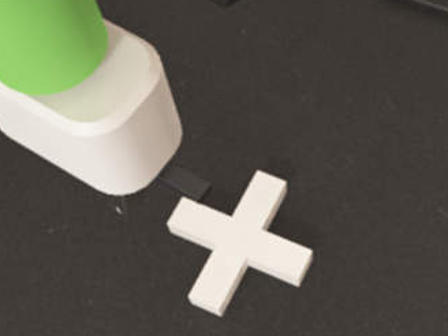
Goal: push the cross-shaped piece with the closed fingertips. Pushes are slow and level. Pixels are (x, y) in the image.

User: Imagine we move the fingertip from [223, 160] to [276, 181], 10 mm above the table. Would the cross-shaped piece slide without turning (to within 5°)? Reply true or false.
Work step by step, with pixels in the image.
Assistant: In the image, it goes mostly right.
The center of mass is at [240, 241].
The push's line passes above the center of mass.
Pushing right, above the center of mass, turns it clockwise.
Answer: false
